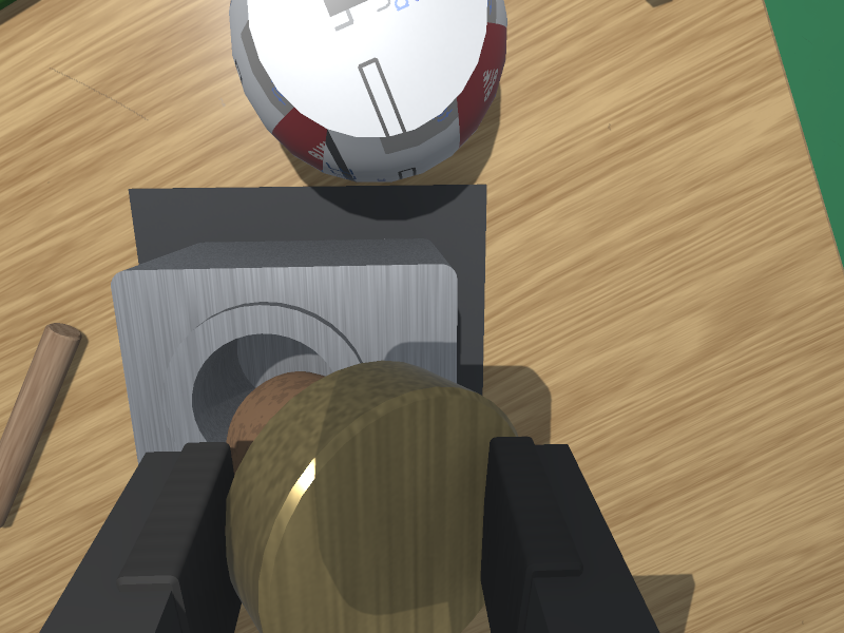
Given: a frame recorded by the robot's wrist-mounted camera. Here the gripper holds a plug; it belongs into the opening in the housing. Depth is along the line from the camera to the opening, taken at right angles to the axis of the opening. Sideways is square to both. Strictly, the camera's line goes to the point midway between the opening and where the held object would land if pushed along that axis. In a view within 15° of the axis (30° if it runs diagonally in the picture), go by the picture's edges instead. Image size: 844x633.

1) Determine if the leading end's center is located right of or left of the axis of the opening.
right

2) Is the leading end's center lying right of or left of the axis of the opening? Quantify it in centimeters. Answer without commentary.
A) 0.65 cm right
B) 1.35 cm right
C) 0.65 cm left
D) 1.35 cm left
A

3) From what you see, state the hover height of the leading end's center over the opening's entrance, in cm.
1.56 cm

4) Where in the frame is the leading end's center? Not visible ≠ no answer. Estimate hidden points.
(291, 433)

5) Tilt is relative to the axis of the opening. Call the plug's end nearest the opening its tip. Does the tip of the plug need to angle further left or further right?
Further right

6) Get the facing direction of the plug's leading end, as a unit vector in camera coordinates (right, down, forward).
[-0.59, -0.22, 0.78]

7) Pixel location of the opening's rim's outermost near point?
(294, 339)

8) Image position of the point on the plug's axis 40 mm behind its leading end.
(413, 540)

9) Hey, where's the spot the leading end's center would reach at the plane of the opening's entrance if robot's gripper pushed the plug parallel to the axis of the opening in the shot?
(302, 402)

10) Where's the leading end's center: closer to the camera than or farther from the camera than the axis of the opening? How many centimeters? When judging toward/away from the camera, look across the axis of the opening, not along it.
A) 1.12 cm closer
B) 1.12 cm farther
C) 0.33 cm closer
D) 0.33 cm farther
C

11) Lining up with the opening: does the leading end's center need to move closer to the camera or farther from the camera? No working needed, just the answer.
farther

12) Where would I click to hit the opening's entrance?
(267, 405)
